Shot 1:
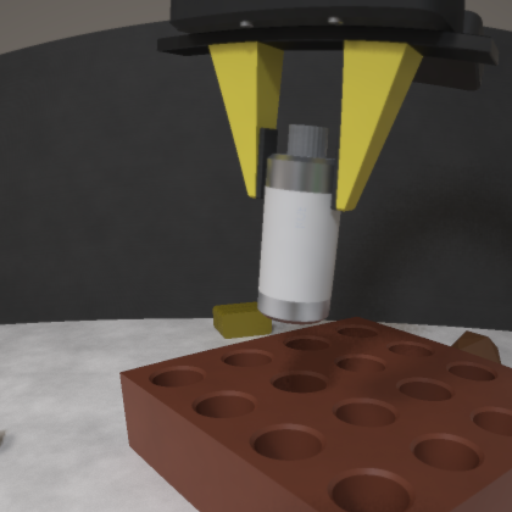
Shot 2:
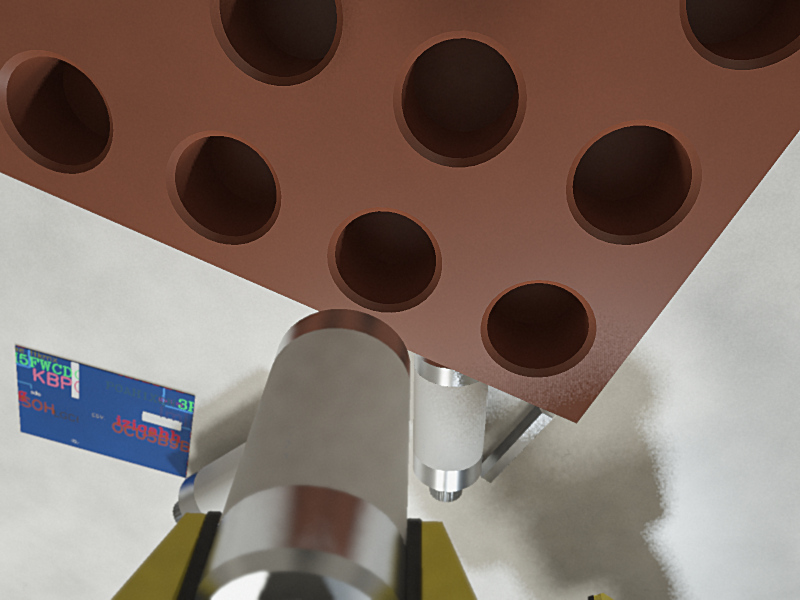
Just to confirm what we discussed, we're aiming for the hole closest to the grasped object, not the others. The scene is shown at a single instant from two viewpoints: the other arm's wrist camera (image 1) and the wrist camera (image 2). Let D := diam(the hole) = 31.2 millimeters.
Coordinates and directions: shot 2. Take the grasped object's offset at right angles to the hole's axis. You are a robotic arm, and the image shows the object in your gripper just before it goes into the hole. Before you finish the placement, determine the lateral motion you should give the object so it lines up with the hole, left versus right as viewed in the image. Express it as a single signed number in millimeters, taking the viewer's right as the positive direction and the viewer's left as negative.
+1.0 mm

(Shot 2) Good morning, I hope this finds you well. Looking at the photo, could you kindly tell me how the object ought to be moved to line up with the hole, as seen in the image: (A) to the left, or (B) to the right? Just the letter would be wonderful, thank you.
B

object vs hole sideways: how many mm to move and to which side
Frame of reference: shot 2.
1.0 mm, right

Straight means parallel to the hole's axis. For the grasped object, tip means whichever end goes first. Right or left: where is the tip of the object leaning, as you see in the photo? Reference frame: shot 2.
left

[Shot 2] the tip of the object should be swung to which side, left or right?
right

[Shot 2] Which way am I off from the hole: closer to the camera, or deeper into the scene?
Closer to the camera.
